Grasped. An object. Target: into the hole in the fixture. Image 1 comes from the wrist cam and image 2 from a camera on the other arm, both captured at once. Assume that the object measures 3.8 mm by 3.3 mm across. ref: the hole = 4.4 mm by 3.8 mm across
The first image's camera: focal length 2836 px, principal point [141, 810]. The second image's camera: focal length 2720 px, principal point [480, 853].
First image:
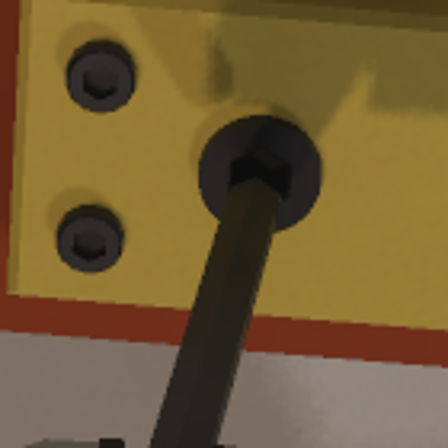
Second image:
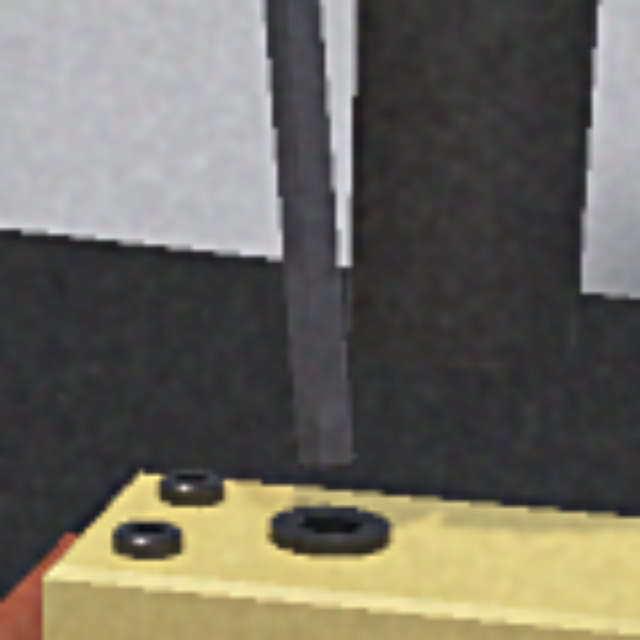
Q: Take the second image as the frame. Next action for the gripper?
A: Swing the object's back end 6 degrees right and 6 degrees closer to the camera, pivoting on its tip. Then push it straight in.
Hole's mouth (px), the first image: [259, 179]
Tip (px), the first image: [253, 203]
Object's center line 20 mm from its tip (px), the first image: [215, 335]
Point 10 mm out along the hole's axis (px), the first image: [259, 253]
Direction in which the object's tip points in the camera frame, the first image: [0.15, -0.57, 0.81]
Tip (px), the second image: [326, 464]
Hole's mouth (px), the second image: [330, 523]
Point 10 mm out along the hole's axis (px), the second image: [334, 376]
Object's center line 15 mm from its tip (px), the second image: [309, 234]
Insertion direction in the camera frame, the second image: [-0.05, 0.91, 0.41]
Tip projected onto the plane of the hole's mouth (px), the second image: [325, 521]
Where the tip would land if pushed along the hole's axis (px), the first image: [254, 174]

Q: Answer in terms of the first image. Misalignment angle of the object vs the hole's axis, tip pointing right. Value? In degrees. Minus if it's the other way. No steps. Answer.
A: 6
